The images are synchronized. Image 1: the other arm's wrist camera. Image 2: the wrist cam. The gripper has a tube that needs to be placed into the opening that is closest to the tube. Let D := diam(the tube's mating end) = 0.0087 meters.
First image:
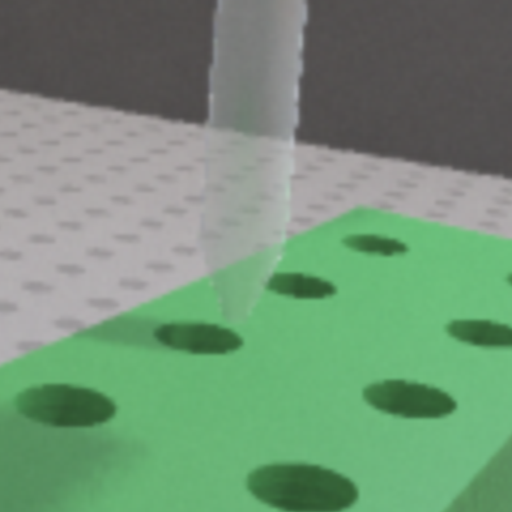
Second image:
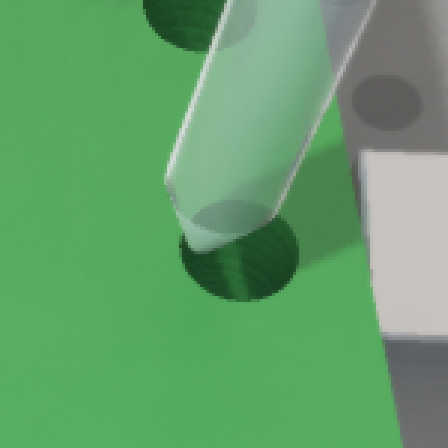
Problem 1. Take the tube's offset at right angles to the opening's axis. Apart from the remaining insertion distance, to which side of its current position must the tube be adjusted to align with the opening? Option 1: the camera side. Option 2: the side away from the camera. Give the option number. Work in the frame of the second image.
2

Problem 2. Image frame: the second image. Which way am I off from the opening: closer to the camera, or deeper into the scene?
Closer to the camera.

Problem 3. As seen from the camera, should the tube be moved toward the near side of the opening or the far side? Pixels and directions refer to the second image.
far

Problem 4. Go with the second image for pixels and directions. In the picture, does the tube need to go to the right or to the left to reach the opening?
It needs to go to the right.

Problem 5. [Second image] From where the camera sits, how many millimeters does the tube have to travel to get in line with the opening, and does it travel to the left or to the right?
3.0 mm, to the right

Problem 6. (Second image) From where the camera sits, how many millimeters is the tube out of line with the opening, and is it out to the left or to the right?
3.0 mm, to the left

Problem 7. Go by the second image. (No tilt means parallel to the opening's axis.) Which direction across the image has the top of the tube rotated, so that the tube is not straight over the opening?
Right

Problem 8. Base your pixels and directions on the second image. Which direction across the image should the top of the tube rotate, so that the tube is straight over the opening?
Left

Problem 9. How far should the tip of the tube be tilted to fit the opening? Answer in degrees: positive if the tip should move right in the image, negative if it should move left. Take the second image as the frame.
+3°
